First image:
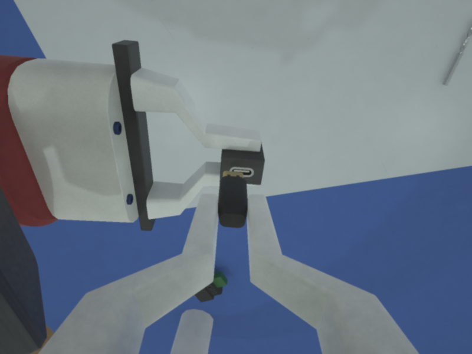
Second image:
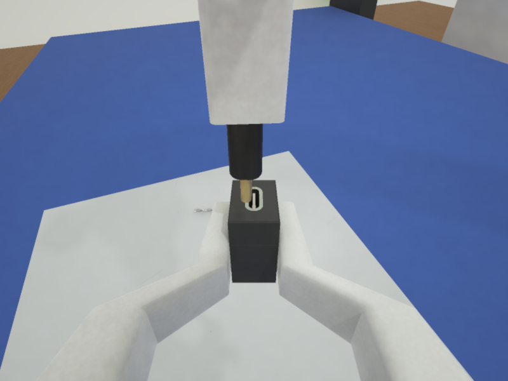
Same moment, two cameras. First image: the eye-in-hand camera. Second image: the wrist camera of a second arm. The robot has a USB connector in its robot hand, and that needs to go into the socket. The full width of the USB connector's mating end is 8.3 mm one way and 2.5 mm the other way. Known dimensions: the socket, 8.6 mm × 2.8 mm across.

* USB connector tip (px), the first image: (233, 173)
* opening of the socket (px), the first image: (241, 172)
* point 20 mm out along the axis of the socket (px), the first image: (242, 201)
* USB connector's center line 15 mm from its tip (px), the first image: (232, 196)
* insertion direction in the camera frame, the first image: [0.00, -0.55, 0.84]
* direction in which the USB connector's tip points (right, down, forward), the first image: [0.00, -0.55, 0.84]
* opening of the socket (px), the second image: (253, 198)
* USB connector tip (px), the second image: (246, 192)
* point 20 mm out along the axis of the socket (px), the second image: (253, 127)
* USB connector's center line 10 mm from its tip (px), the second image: (246, 157)
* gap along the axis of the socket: 5 mm
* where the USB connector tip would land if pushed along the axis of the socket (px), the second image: (247, 207)
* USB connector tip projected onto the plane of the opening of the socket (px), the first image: (233, 167)
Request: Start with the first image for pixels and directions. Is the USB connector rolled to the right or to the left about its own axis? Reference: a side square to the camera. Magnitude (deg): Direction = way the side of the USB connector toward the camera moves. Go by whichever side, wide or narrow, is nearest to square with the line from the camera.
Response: 6° right
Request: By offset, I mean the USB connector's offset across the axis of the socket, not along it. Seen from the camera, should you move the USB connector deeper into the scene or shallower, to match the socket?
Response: Deeper
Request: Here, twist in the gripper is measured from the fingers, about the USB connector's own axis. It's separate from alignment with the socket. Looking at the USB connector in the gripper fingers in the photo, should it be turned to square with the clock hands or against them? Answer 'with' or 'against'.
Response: against
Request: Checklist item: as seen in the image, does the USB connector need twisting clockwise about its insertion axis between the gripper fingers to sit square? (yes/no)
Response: No
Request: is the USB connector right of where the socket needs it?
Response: no
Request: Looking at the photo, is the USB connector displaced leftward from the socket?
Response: Yes
